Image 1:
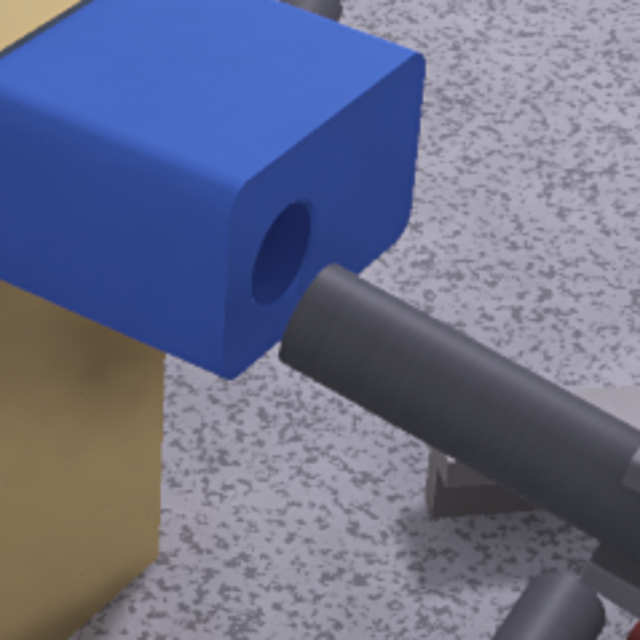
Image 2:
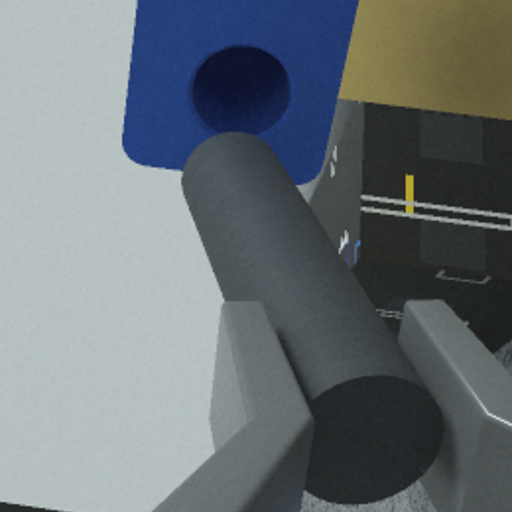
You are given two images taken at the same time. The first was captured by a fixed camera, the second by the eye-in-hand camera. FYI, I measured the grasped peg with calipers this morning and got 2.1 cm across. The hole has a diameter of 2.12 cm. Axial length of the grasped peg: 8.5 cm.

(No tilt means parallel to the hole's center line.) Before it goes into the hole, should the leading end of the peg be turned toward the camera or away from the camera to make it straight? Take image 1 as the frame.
away
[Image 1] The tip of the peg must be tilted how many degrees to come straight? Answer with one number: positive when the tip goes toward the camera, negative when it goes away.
-10.1°
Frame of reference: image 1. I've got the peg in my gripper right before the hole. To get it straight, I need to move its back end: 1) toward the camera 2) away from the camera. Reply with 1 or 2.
1
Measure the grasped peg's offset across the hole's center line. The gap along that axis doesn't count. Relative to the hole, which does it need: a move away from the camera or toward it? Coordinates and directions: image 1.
away
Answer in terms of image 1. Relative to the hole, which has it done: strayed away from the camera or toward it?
toward
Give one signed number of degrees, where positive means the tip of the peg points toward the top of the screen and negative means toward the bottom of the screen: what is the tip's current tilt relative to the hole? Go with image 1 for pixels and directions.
6.0
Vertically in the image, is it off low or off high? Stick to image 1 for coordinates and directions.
Low
